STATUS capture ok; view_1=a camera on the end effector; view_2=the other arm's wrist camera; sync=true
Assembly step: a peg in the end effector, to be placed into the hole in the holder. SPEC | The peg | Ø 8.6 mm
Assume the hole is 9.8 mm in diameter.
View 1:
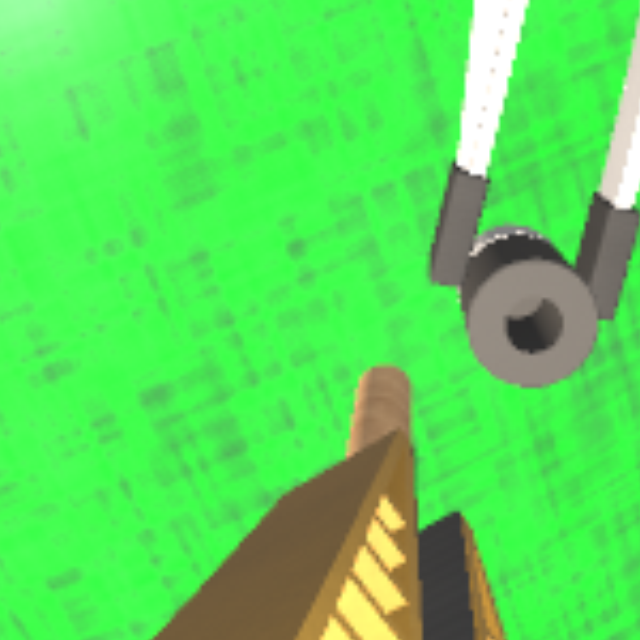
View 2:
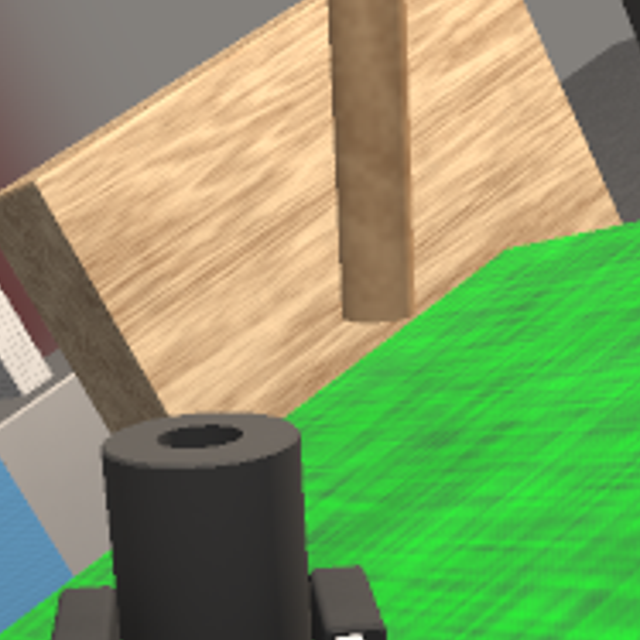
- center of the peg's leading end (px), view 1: (384, 389)
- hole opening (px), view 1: (534, 325)
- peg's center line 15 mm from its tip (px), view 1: (382, 421)
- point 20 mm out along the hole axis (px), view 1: (550, 357)
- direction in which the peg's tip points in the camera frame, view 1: [0.02, -0.01, 1.00]
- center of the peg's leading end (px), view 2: (378, 315)
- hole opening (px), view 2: (200, 436)
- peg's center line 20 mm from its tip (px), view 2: (371, 137)
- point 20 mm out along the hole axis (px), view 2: (185, 254)
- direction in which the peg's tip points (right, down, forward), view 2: [0.08, 0.93, 0.37]
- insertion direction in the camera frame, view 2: [0.08, 0.93, 0.37]
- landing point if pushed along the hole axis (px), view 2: (381, 392)
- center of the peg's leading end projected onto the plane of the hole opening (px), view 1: (385, 373)
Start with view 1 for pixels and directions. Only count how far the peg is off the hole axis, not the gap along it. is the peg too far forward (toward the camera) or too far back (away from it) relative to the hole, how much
too far back, 3.4 mm
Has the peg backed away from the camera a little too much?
Yes
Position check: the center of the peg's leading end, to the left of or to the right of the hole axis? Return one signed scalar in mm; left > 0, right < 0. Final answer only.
25.6
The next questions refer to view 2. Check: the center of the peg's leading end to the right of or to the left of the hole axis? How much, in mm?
21.1 mm right
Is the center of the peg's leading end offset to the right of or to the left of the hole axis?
right
